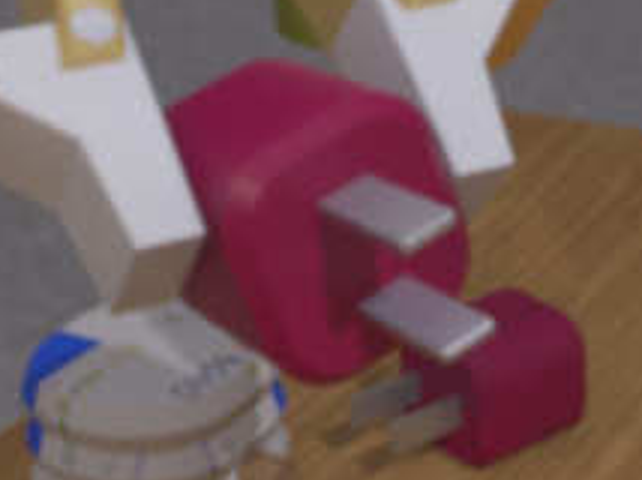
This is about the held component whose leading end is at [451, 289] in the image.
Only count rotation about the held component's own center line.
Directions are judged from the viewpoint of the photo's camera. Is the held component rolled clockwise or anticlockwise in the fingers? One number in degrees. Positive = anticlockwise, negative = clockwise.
+17
